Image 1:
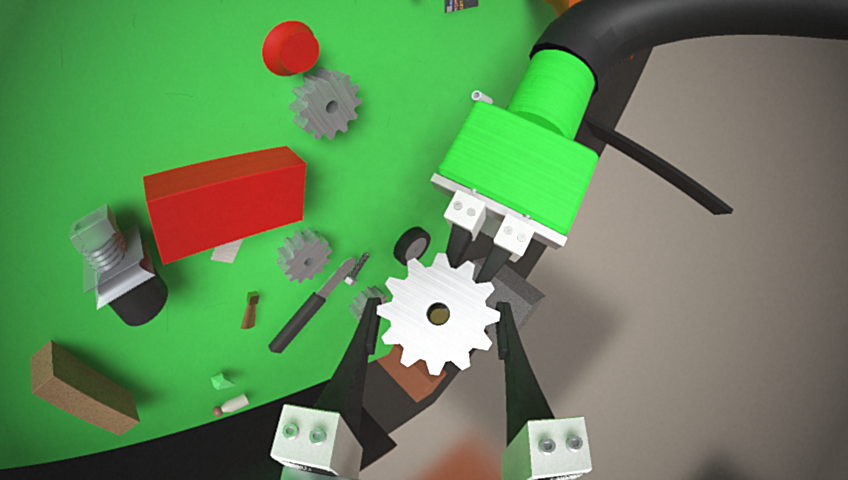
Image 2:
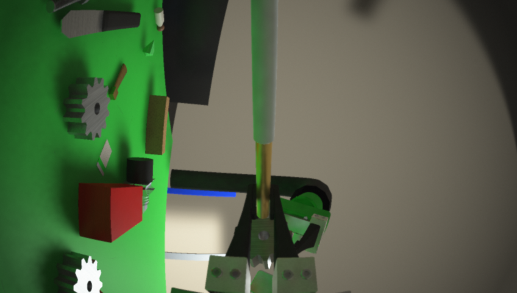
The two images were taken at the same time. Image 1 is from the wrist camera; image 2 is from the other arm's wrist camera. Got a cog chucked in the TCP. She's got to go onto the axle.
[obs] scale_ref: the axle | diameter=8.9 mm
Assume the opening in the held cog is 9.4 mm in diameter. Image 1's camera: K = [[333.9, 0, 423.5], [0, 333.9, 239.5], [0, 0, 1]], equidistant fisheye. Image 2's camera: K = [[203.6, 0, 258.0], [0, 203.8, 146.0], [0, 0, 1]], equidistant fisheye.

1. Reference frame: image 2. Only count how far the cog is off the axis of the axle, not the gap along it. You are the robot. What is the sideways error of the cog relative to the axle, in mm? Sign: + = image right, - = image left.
+1 mm
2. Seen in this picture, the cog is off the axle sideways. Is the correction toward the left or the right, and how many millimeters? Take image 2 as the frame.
Toward the left, 1 mm
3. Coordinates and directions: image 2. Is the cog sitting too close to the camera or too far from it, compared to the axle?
Too close
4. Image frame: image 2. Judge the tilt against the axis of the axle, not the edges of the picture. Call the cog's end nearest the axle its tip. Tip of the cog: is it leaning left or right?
Left.
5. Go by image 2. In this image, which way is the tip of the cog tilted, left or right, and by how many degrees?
Left, 6 degrees
